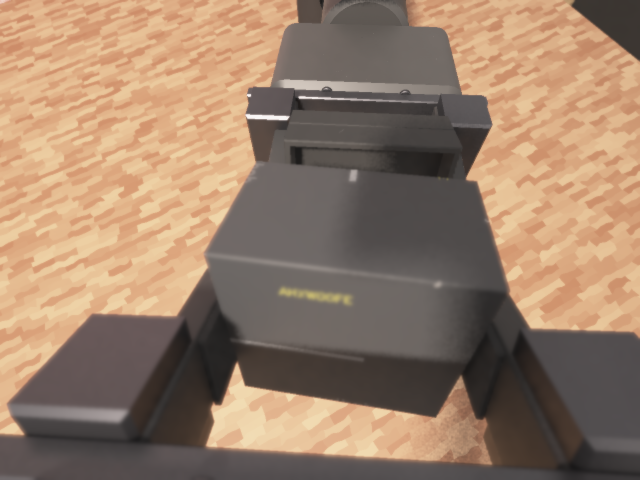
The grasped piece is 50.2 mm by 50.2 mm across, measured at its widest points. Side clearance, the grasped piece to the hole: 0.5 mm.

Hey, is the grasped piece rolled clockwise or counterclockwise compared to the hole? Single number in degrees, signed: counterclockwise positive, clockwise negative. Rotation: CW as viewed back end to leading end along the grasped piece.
0

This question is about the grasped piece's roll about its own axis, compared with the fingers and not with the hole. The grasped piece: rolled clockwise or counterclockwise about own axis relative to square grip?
Clockwise

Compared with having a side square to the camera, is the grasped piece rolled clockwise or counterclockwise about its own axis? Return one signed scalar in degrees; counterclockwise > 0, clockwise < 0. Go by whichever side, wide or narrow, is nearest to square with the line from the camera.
1

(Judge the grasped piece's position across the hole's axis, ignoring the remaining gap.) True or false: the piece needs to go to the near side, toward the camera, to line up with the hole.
False

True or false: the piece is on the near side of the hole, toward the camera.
True

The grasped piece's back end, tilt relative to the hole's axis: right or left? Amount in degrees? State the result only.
Left, 5°

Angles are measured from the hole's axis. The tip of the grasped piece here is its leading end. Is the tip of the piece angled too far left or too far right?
Too far right

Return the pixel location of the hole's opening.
[363, 214]

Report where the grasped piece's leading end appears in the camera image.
[354, 249]

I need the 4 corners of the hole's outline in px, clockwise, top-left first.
[289, 146], [455, 153], [420, 266], [295, 259]

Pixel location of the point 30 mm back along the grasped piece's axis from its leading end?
[342, 345]

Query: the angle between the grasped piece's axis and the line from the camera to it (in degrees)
44°

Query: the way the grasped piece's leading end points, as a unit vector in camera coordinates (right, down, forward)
[0.16, -0.67, 0.73]

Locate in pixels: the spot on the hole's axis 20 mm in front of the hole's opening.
[365, 253]

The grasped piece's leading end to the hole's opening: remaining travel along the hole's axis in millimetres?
30.1 mm

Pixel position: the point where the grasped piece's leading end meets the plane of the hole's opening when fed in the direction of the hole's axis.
[354, 187]

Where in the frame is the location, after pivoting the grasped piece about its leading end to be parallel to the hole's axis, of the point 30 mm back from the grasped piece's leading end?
[355, 346]

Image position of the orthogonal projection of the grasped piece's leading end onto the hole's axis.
[365, 277]
